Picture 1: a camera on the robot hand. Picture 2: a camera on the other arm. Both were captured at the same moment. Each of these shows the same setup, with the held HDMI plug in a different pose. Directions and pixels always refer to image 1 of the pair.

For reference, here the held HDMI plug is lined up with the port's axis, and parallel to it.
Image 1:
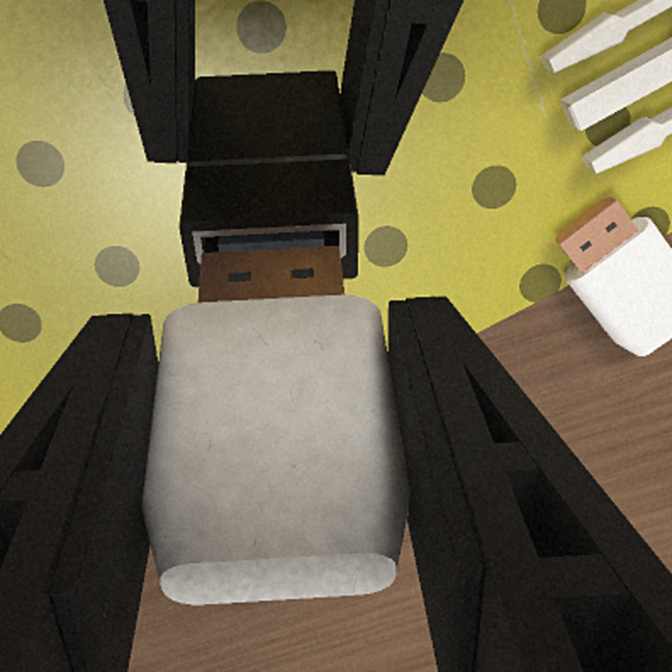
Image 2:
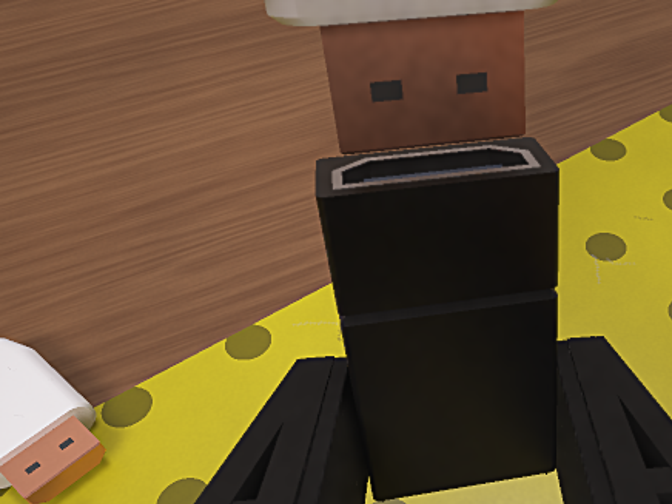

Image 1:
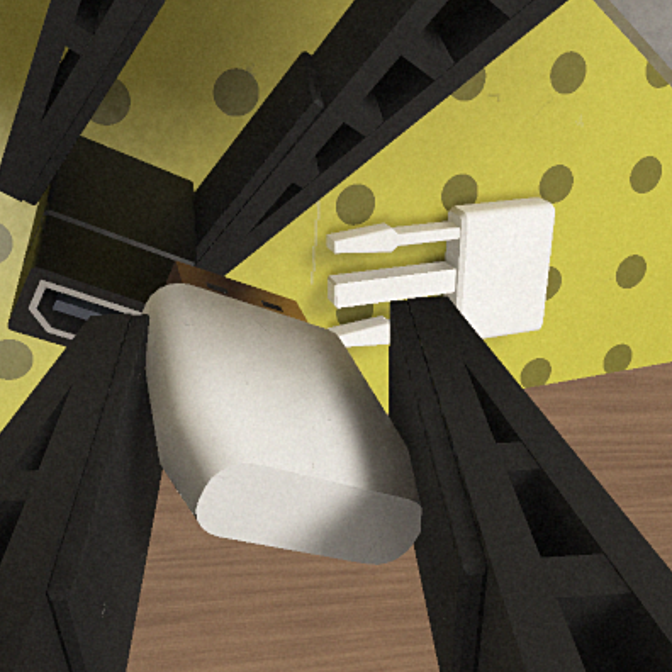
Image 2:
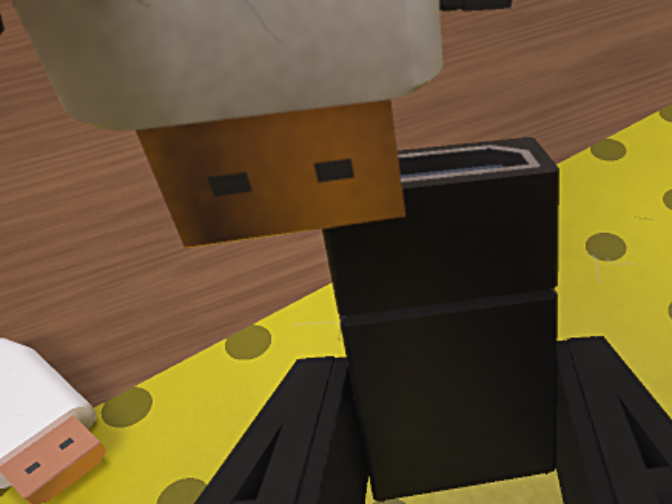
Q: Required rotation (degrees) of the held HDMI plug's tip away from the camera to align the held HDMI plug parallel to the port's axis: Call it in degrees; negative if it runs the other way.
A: -12.0
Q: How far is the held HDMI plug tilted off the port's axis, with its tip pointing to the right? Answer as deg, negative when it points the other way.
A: -6.1
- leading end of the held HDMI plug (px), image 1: (229, 298)
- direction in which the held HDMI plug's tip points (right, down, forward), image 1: [-0.26, -0.45, 0.85]

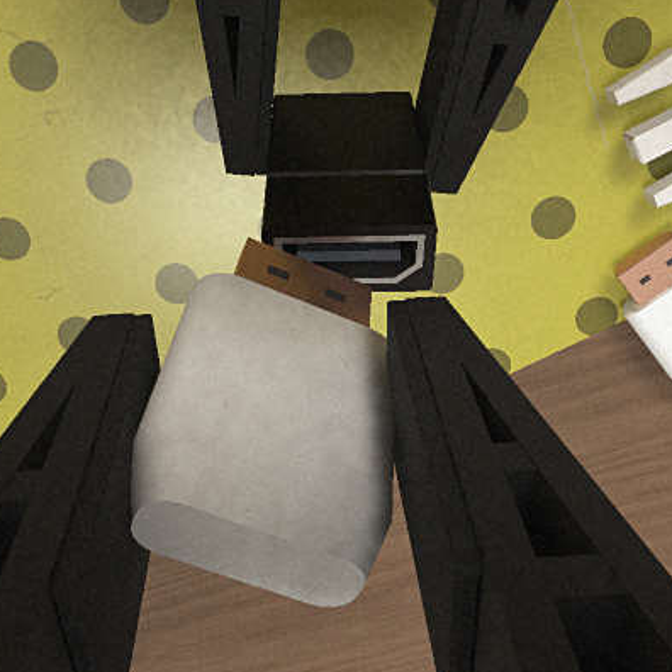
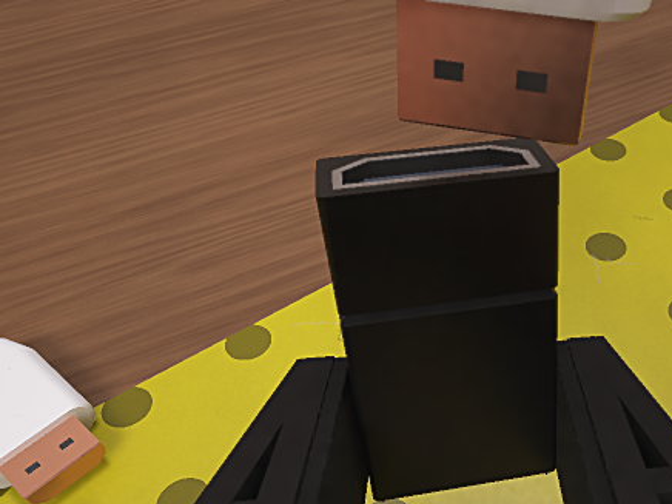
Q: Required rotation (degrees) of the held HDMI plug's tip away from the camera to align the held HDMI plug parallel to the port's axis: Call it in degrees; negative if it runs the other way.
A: -4.5
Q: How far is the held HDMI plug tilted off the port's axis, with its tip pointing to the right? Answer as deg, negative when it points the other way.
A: 5.2
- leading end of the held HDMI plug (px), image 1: (303, 277)
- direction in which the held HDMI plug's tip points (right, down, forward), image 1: [0.10, -0.60, 0.79]

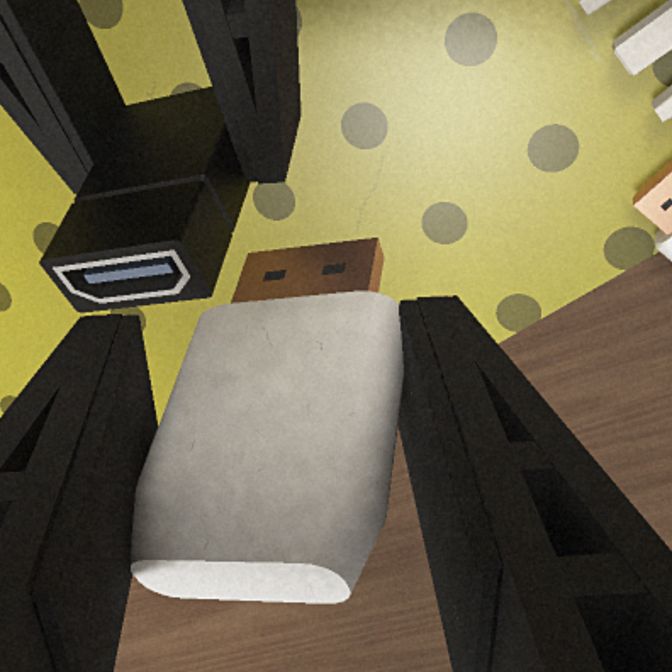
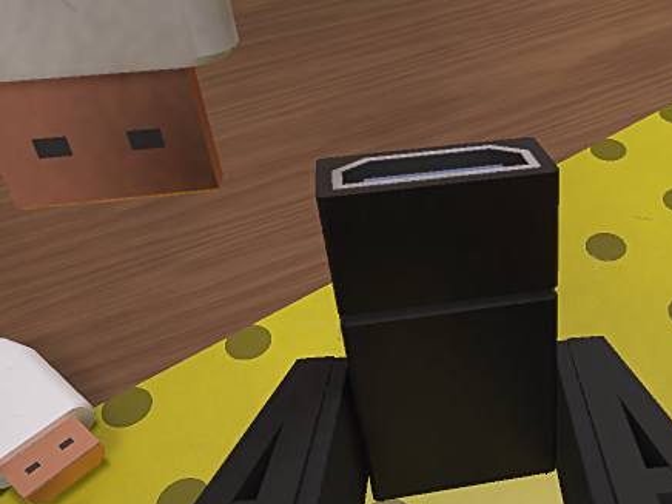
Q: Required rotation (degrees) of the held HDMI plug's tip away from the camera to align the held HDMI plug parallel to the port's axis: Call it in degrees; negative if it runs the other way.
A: -1.3
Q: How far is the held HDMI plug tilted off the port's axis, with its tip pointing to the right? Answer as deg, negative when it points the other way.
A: 1.1
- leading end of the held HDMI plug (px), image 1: (317, 259)
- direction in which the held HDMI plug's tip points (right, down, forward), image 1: [0.17, -0.72, 0.67]

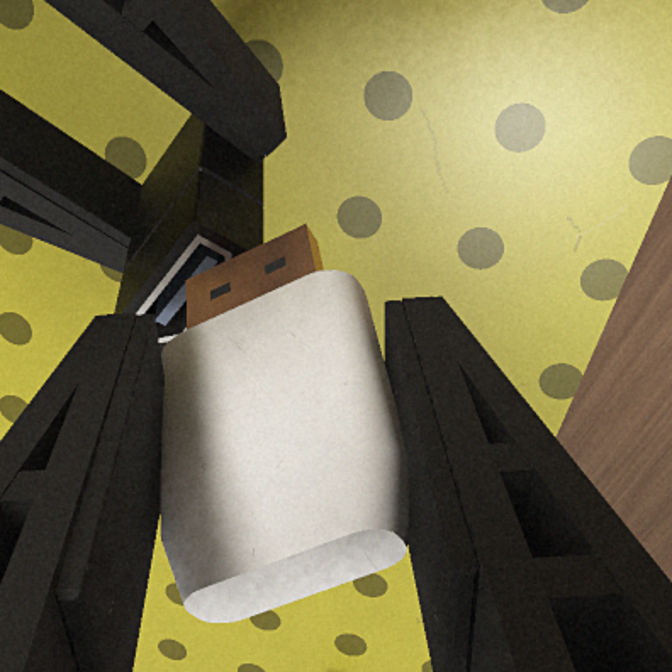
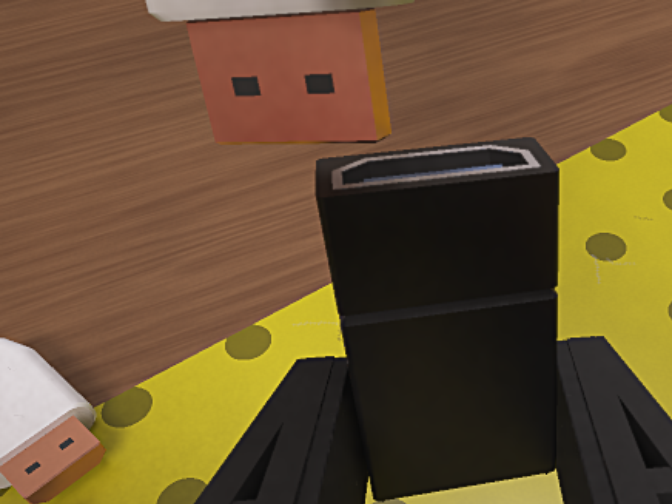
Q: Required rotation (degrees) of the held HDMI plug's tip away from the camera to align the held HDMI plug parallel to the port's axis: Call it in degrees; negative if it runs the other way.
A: 2.6
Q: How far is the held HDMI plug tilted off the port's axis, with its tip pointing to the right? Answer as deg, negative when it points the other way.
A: -5.4
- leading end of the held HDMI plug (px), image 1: (255, 265)
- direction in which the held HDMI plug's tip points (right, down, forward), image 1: [-0.13, -0.69, 0.71]

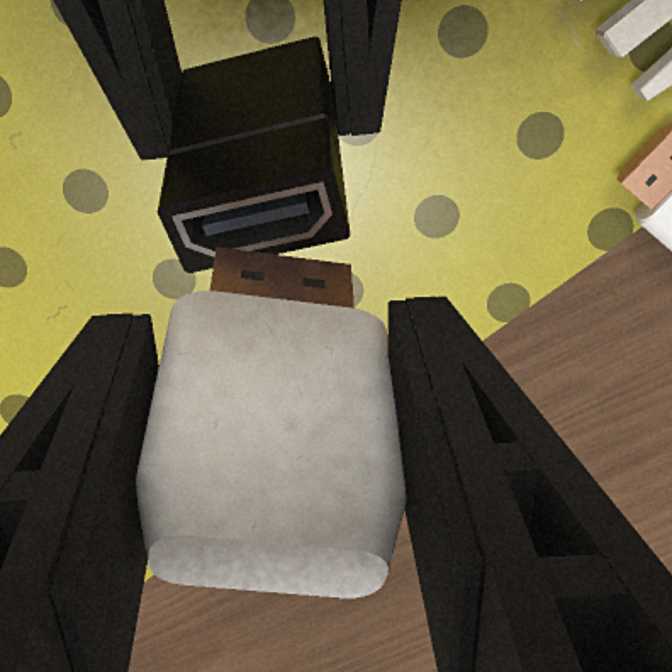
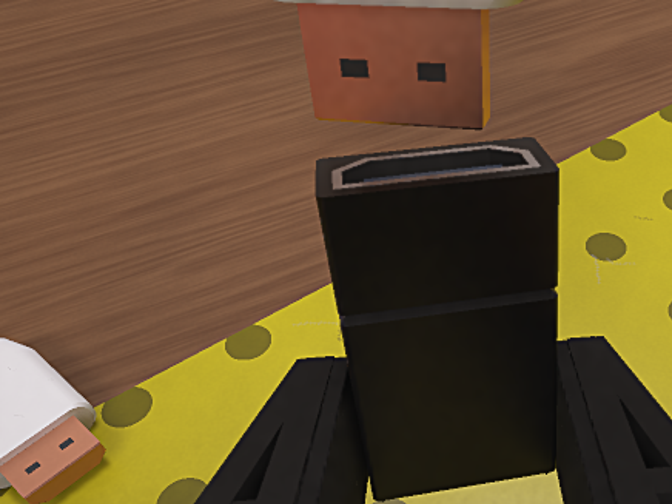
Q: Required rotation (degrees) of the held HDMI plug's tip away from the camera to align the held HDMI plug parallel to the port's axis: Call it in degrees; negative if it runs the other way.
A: -2.9
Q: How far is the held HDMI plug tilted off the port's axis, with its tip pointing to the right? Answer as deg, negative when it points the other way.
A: 2.0
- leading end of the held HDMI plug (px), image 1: (281, 271)
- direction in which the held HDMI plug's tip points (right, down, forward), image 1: [-0.01, -0.64, 0.77]
